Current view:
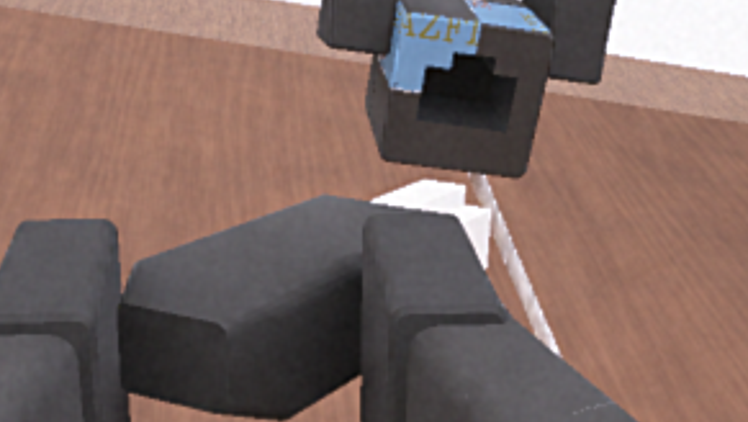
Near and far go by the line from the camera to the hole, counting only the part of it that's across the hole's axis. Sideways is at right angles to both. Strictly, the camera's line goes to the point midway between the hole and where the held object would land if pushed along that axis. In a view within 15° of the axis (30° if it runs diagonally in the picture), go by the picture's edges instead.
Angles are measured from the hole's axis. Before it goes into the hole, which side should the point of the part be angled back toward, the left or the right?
It should be angled back toward the left.
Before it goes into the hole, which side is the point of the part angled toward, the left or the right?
It's angled toward the right.
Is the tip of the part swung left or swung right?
It's swung right.
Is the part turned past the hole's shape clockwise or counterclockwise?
counterclockwise
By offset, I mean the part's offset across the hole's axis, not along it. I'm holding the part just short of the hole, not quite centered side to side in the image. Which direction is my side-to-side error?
Leftward.
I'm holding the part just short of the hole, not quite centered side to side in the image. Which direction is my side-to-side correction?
Rightward.
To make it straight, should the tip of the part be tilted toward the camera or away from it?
The tip should be tilted 22° toward the camera.
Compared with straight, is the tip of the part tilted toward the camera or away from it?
The tip is tilted 22° away from the camera.
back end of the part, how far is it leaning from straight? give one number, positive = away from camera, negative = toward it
-22°
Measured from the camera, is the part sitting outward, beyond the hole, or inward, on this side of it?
Outward
